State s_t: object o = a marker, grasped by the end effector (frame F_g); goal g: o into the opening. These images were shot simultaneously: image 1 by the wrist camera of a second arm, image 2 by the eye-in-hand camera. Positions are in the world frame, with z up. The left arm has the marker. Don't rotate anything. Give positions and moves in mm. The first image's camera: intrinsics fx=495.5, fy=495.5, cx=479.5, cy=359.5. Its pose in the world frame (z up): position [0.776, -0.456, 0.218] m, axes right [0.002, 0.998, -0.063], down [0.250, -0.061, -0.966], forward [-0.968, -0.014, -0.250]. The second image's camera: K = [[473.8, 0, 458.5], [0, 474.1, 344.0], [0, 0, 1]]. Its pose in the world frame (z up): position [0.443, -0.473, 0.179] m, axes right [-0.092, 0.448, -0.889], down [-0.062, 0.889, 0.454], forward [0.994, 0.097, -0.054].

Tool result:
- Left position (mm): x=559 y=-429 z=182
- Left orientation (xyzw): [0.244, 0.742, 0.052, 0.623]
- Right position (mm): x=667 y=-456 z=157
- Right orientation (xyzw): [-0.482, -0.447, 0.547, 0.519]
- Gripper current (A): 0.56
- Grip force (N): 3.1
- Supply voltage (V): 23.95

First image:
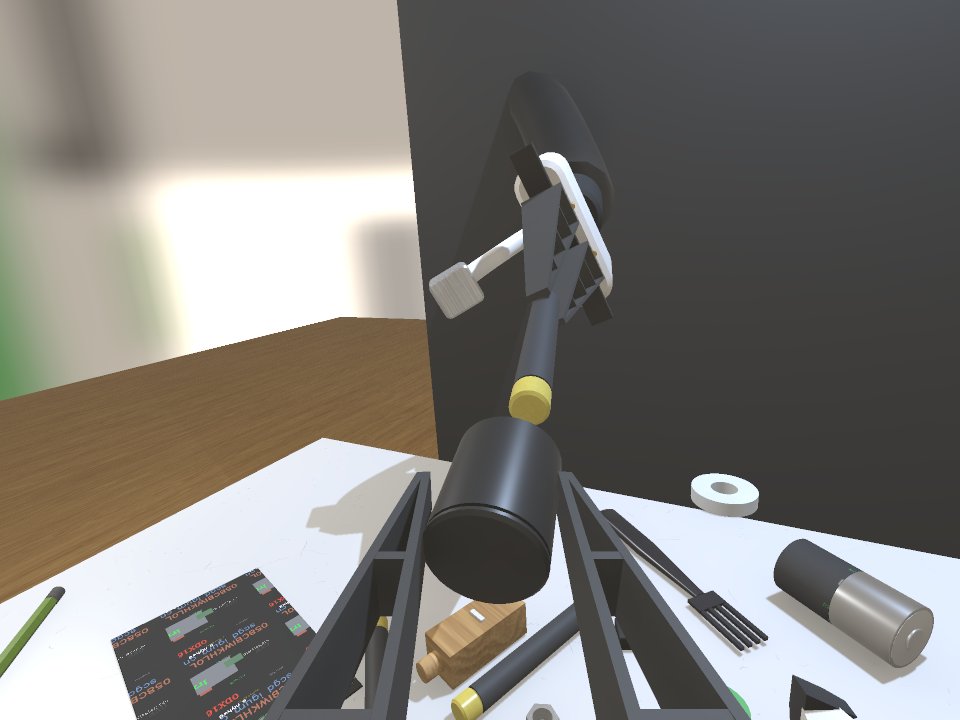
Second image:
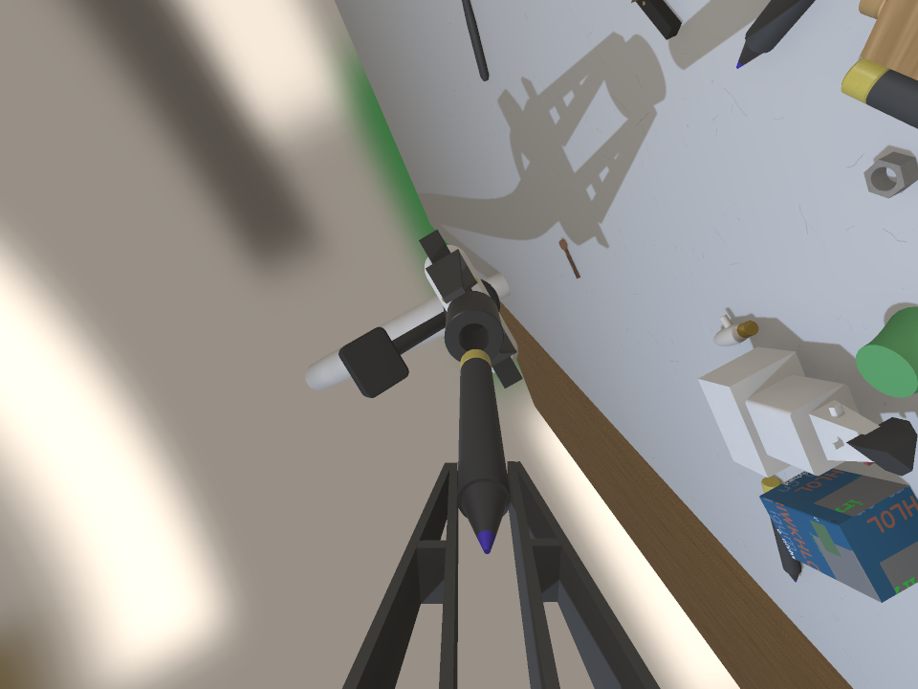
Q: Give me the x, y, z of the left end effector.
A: x=559 y=-429 z=182
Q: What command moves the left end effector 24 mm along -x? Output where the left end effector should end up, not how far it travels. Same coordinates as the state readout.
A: x=535 y=-429 z=182
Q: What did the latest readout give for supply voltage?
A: 23.95 V
